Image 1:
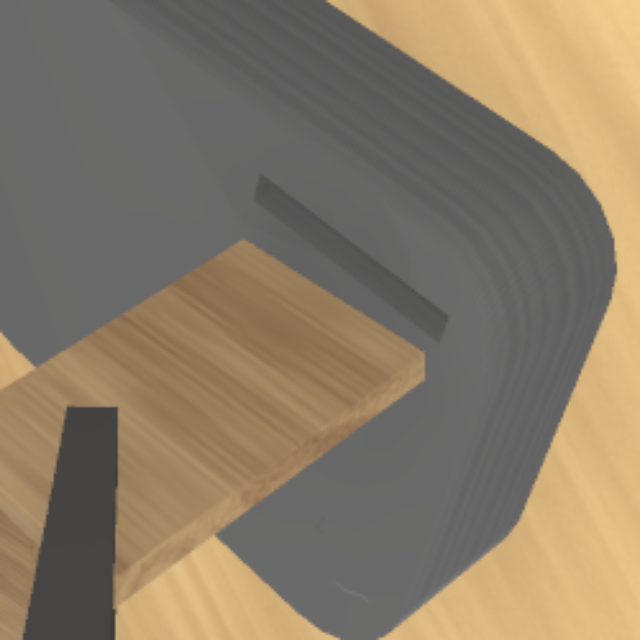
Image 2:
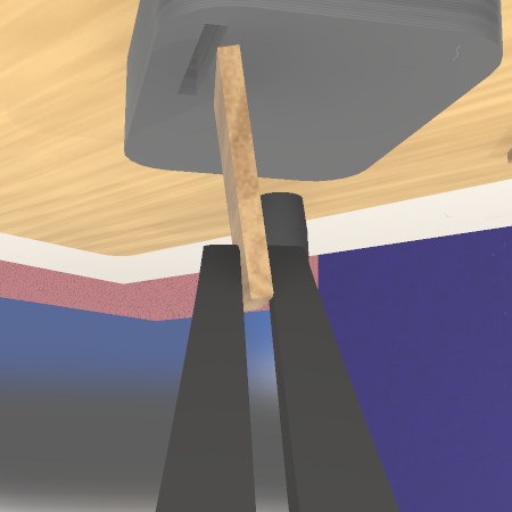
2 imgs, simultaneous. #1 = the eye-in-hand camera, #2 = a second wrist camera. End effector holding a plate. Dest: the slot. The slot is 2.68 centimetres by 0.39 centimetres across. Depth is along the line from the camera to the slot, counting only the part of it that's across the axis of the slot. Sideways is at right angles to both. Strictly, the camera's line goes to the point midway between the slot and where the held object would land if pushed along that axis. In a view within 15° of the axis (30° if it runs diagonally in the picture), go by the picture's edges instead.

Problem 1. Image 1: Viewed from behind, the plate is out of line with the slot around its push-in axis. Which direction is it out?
Counterclockwise
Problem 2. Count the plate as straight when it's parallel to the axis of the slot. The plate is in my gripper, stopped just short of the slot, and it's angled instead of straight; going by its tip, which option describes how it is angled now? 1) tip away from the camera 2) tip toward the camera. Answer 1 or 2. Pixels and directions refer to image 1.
2
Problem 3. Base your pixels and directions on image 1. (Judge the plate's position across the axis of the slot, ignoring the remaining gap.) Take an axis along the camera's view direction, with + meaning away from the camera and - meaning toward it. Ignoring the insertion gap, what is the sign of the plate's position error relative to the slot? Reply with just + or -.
+
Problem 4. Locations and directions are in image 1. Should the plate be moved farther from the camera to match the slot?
No
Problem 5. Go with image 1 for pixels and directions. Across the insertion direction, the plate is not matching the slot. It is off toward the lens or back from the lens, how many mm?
Back from the lens, 2.6 mm.
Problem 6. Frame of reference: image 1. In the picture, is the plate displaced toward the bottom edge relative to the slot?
Yes
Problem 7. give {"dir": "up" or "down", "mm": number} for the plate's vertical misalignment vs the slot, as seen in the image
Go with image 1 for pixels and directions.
{"dir": "down", "mm": 3.6}
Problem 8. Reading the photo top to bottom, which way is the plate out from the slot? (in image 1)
Toward the bottom
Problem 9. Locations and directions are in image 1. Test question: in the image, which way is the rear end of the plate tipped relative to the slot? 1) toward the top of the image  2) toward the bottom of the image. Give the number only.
2
